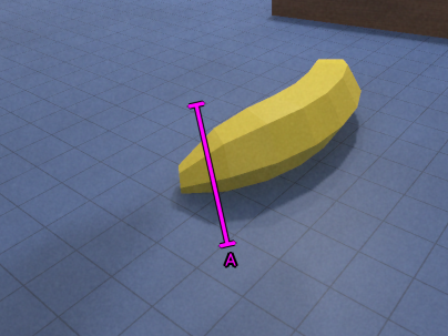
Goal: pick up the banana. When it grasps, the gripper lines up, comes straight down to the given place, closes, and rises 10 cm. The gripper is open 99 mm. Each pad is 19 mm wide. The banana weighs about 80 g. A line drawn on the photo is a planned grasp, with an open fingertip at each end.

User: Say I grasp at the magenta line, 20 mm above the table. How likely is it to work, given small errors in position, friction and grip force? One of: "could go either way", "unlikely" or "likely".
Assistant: unlikely
